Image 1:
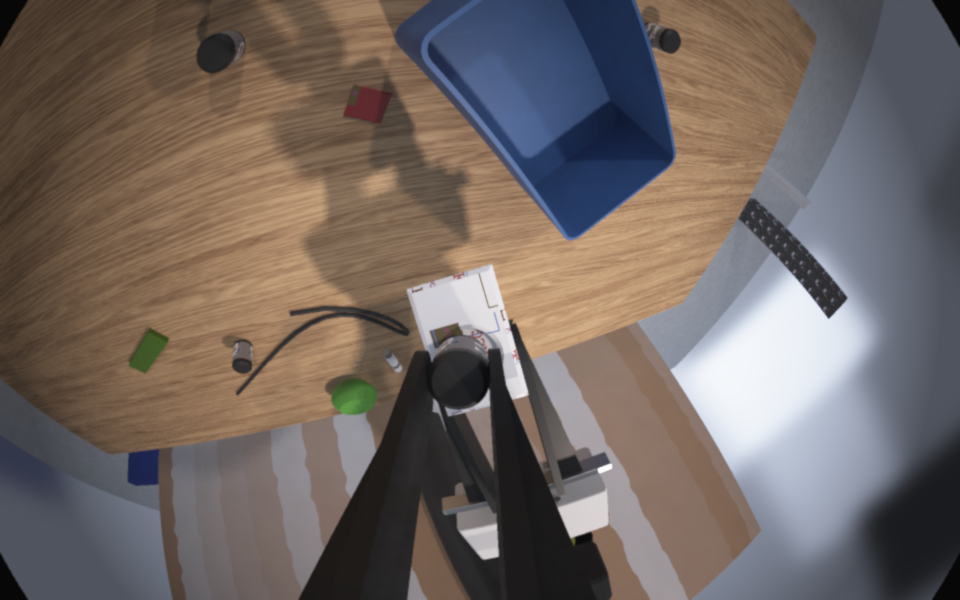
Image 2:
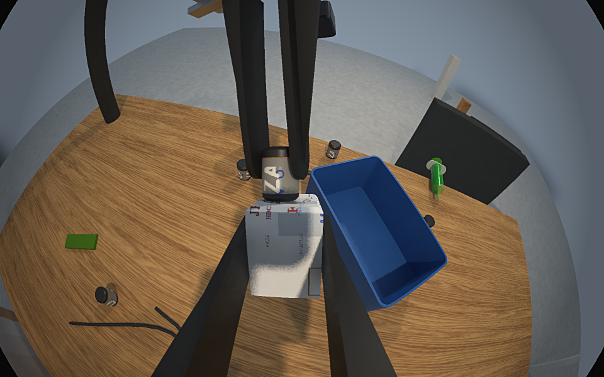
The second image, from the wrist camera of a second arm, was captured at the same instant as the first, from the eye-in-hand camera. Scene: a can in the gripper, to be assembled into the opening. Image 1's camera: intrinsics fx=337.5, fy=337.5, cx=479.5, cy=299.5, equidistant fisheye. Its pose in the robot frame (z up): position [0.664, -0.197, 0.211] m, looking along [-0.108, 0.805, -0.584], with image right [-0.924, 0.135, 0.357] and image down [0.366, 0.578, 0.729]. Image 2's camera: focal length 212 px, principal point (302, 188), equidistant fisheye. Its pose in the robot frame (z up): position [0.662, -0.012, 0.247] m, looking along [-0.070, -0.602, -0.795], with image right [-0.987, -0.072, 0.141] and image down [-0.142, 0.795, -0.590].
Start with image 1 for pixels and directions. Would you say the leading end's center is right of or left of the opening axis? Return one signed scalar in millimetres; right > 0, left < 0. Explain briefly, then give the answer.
Leading end at (461, 358), opening at (470, 357)
Gap along the axis ≈ 0.1 mm
Pushed straight in, it lands at (461, 358)
Its miss has a component of 8.4 px left
Scale that way ≈ 2.49 px/mm
Offset = 8.4 / 2.49 = 3.4 mm
Answer: -3.4

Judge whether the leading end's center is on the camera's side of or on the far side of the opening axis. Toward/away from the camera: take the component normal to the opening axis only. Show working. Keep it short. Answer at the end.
Image 1: leading end at (461, 358), opening at (470, 357)
Image 2: leading end at (280, 199), opening at (286, 200)
Let g be the gap along the axis, d the offset away from image 1's camera, and s the offset to the right in image 1
s ≈ -3.4 mm
In image 1 it looks 0.9 mm out along the axis: 0.27 g + 0.96 d + 0.04 s = 0.9
In image 2 it looks 0.2 mm out along the axis: 0.99 g - 0.12 d - 0.07 s = 0.2
Solving: g = 0.1 mm, d = 1.1 mm
Answer: far side
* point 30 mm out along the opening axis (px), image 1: (468, 382)
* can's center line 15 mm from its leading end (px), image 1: (459, 370)
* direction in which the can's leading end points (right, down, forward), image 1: [0.00, -0.10, 0.99]
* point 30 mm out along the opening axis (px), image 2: (287, 146)
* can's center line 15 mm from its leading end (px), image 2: (280, 172)
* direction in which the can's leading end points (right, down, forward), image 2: [-0.01, 1.00, 0.08]
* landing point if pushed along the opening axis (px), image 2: (280, 200)
